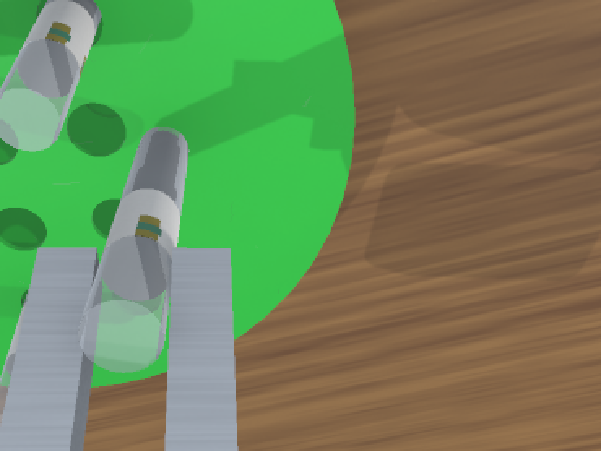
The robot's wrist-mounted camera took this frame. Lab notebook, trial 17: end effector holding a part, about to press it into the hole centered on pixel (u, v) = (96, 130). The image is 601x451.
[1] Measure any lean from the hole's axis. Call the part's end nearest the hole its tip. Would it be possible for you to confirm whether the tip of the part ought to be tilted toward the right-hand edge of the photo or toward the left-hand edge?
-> It ought to be tilted toward the left-hand edge.
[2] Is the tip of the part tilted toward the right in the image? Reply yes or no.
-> yes
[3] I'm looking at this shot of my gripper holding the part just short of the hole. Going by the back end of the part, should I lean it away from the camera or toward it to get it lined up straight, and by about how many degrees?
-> Away from the camera, 11.5°
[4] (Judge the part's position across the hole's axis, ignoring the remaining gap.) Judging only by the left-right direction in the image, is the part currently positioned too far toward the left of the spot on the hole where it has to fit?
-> No
